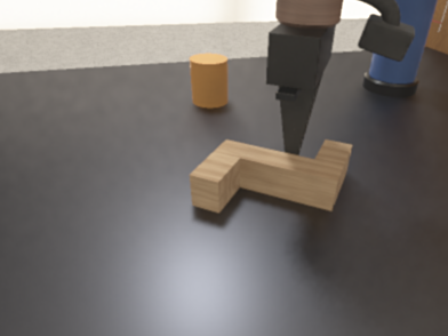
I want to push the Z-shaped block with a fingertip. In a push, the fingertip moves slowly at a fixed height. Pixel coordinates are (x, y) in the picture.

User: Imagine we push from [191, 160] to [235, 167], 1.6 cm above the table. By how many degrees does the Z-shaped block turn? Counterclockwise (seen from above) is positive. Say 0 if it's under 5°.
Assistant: 0
